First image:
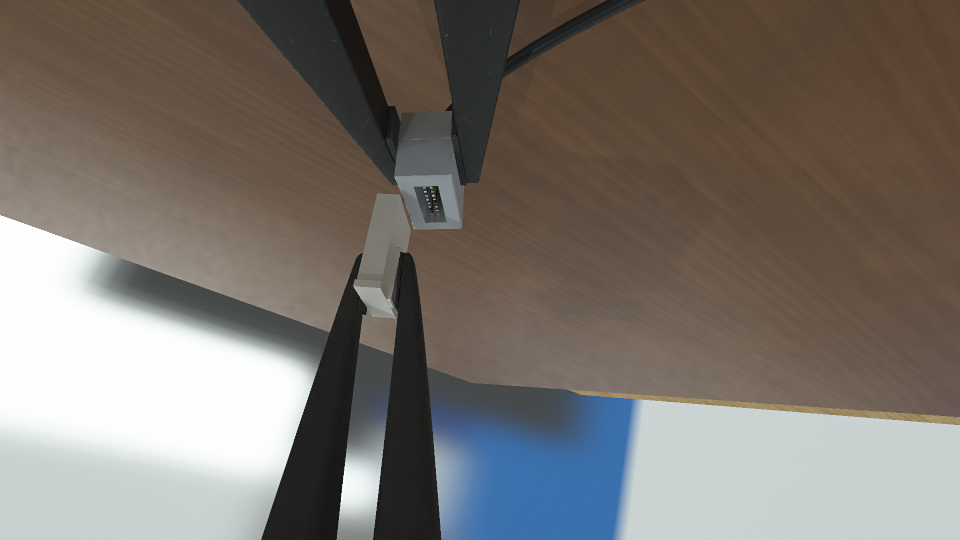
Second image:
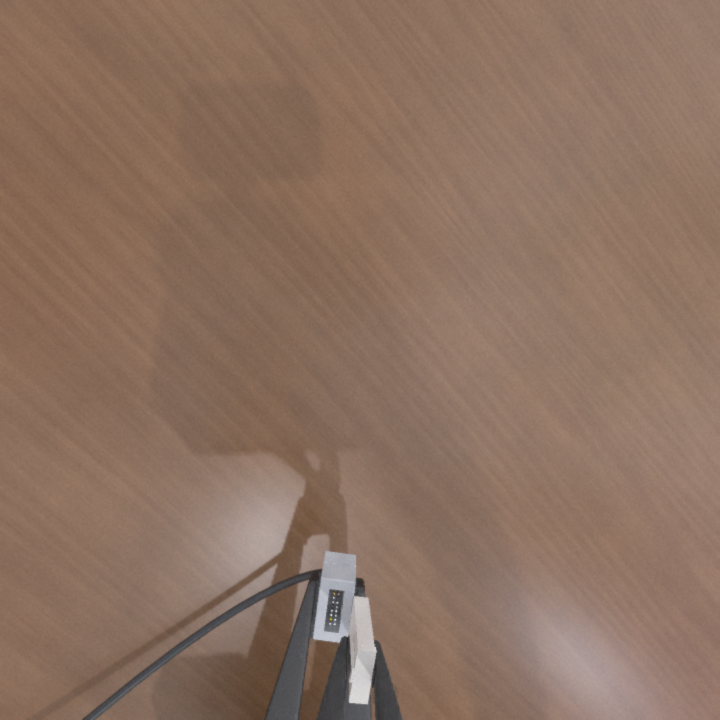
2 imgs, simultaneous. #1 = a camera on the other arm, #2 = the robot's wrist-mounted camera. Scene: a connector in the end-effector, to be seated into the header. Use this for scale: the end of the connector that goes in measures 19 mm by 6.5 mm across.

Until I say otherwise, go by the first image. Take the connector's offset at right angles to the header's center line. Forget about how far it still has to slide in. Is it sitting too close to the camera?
No
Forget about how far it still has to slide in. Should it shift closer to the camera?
Yes
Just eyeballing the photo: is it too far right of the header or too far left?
It's too far left.
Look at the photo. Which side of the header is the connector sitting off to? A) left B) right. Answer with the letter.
A
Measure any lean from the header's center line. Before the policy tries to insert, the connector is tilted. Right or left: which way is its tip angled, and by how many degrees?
Right, 4.5 degrees
